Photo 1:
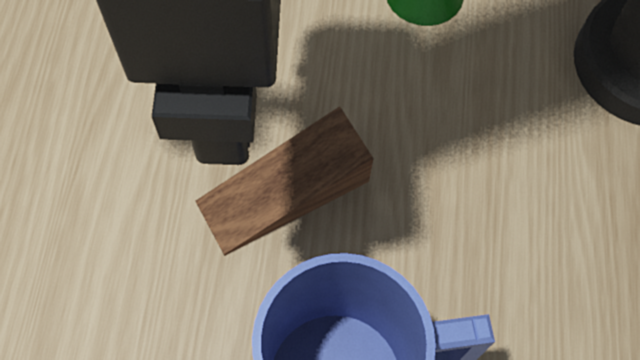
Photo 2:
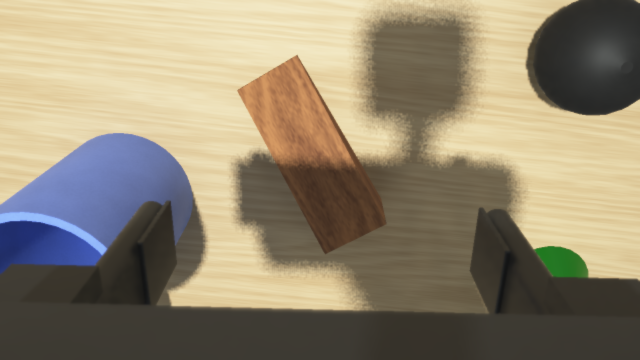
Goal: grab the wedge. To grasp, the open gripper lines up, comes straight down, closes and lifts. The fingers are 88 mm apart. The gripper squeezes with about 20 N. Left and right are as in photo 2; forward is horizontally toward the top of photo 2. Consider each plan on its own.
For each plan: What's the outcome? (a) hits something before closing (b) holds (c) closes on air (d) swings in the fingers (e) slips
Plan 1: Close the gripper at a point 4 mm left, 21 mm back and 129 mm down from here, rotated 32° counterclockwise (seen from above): b
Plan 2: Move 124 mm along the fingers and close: e
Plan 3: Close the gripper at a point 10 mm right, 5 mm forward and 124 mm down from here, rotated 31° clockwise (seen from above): e
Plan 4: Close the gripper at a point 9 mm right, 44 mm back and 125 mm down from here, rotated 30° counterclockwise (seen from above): b
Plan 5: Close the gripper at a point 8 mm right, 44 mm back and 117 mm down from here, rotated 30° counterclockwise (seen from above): b
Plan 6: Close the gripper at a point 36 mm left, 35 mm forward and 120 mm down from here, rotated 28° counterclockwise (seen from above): c
